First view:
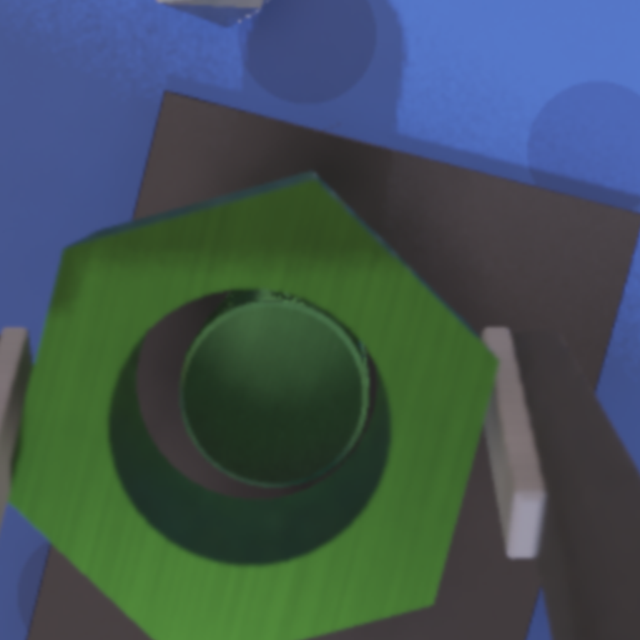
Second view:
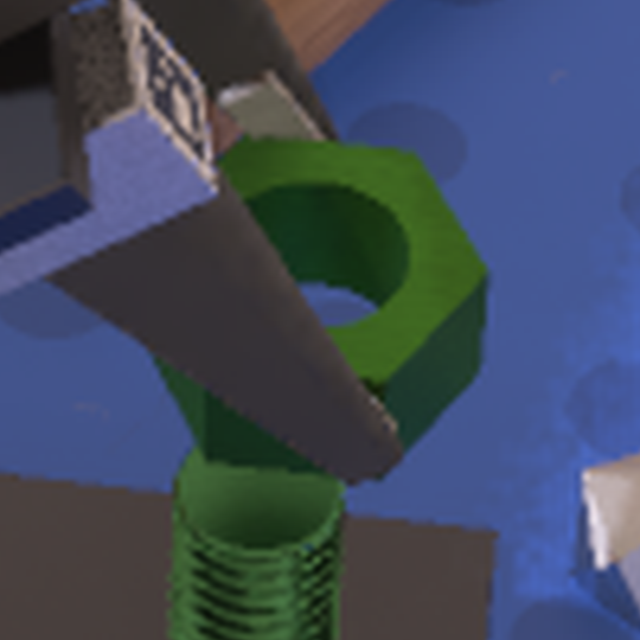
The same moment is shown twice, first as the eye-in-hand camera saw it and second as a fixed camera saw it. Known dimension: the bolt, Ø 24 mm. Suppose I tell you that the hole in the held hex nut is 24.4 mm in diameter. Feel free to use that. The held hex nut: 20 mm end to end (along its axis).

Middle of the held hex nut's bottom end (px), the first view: [257, 382]
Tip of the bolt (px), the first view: [273, 395]
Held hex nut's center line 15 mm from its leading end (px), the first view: [252, 414]
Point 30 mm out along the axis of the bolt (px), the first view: [257, 453]
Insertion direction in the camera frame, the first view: [0.03, -0.07, 1.00]
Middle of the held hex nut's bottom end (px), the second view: [310, 356]
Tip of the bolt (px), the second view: [259, 486]
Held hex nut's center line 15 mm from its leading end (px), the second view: [312, 280]
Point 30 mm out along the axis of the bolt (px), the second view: [264, 337]
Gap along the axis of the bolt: 2.52 cm
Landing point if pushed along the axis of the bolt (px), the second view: [304, 480]
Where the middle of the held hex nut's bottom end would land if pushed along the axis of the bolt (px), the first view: [270, 344]
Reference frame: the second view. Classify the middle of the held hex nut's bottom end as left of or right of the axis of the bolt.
Right
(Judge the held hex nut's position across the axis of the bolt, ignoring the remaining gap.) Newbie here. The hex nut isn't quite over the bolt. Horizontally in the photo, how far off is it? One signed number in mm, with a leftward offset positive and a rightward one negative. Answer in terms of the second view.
-6.1 mm
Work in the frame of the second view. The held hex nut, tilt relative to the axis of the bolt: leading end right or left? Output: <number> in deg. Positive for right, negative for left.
1
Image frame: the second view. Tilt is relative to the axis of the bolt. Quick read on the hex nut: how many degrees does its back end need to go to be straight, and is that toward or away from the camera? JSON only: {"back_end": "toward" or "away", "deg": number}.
{"back_end": "away", "deg": 2}
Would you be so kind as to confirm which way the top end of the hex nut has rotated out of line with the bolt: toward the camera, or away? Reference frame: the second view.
Toward
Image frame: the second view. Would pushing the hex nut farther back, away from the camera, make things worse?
Yes
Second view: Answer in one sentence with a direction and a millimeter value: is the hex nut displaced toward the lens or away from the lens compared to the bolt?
It is displaced 1.4 mm away from the lens.
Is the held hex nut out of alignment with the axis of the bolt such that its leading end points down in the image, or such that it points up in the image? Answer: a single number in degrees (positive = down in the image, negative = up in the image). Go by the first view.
-1
